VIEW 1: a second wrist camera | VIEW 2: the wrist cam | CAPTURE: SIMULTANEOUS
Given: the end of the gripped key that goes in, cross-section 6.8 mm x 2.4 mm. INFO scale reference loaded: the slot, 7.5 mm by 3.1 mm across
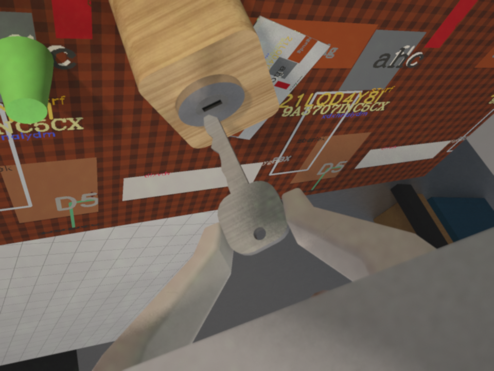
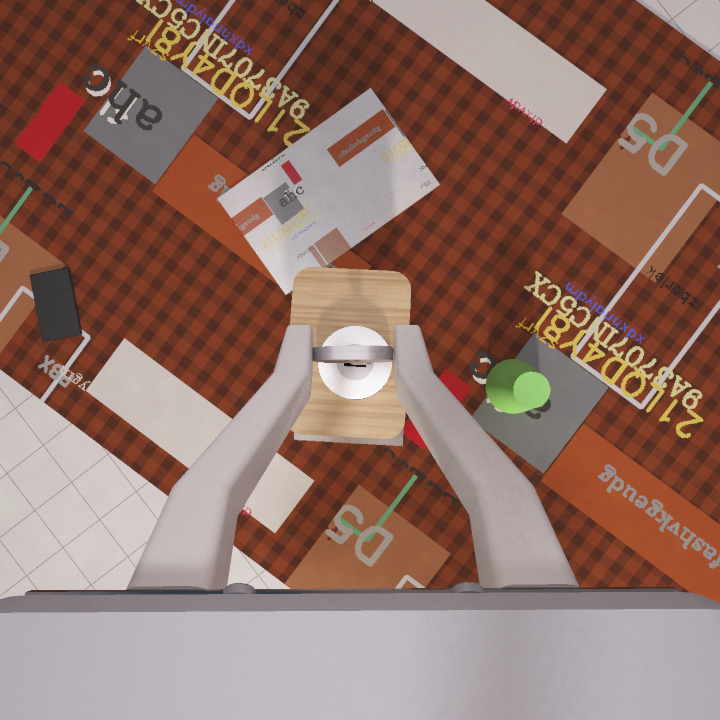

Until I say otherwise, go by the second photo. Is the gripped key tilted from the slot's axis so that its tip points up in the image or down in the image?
up
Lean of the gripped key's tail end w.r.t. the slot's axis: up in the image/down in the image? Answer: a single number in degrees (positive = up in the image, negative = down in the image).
-5
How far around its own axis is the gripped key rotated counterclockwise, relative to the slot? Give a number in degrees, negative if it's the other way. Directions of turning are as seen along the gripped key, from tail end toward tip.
3
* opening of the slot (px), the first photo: (212, 105)
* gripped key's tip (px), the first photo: (207, 117)
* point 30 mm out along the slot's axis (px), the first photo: (241, 176)
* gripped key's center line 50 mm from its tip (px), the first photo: (262, 238)
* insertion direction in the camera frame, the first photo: [-0.36, -0.87, 0.34]
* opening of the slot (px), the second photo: (355, 362)
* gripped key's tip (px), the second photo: (364, 361)
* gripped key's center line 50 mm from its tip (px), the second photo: (351, 353)
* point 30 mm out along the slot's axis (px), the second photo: (352, 349)
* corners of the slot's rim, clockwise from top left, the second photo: (344, 357), (366, 358), (365, 367), (344, 366)
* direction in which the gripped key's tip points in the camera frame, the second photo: [0.08, 0.04, 1.00]
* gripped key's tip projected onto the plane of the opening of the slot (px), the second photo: (364, 362)
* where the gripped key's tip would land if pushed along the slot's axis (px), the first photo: (204, 109)
